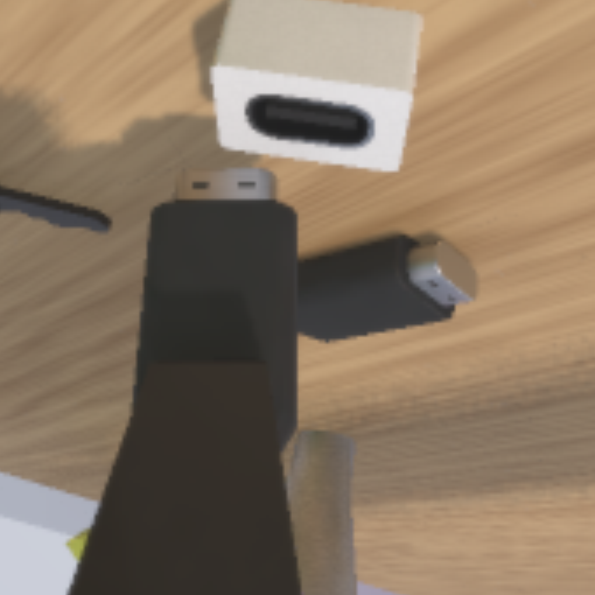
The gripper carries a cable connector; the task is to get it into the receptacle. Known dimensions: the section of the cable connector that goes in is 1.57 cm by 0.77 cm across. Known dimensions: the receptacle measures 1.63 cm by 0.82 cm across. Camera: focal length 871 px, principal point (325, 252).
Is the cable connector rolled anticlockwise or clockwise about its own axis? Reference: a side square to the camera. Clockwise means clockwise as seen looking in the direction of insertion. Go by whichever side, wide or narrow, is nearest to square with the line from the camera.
anticlockwise
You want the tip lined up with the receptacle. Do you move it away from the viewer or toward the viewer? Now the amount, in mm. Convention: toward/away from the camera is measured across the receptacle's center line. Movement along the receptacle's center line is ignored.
17.7 mm toward
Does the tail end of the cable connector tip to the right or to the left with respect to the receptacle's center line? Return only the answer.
right
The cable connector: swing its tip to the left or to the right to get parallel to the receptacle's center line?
right
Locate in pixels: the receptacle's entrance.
(310, 122)
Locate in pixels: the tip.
(227, 181)
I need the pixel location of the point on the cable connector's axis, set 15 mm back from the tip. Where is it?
(222, 267)
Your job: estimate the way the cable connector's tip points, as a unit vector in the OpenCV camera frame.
[-0.01, -0.88, 0.48]
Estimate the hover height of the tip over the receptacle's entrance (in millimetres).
1.4
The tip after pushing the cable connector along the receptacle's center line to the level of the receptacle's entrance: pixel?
(228, 174)
